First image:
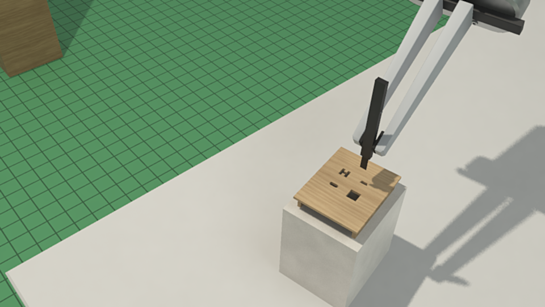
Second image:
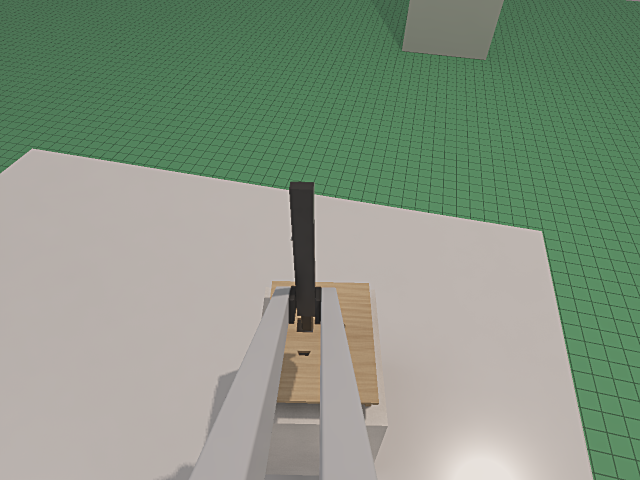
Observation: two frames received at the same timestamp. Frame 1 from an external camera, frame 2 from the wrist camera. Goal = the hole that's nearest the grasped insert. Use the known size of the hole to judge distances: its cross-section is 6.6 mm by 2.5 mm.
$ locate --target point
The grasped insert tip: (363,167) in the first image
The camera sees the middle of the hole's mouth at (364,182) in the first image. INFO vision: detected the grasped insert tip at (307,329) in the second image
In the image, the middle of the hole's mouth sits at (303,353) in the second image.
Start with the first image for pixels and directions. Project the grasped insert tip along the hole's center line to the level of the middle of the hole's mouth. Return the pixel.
(360,183)

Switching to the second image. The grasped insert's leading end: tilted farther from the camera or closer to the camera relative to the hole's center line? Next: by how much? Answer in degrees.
2° closer

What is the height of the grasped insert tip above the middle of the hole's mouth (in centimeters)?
1.8

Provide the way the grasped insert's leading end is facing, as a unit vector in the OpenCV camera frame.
[0.00, 0.72, 0.70]

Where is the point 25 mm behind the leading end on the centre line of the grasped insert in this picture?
(305,295)

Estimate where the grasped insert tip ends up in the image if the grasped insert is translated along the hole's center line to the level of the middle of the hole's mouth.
(307,348)

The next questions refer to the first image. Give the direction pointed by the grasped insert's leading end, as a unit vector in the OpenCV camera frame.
[-0.02, 0.69, 0.73]

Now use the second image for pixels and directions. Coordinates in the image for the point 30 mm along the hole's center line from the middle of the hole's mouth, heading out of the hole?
(303,319)

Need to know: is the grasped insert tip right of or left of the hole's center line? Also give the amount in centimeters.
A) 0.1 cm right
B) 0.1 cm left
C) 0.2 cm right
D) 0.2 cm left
C

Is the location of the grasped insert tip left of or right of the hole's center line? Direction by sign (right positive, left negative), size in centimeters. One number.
0.2

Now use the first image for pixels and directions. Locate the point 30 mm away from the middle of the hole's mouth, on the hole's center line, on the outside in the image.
(369,155)

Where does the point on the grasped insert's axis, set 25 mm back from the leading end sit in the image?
(368,144)

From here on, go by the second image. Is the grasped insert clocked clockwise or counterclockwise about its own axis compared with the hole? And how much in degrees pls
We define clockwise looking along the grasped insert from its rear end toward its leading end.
3° clockwise

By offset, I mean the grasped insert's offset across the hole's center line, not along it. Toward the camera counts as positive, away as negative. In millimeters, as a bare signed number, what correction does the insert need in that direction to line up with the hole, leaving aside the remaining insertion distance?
3

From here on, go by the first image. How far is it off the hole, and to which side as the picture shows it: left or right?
3 mm to the left
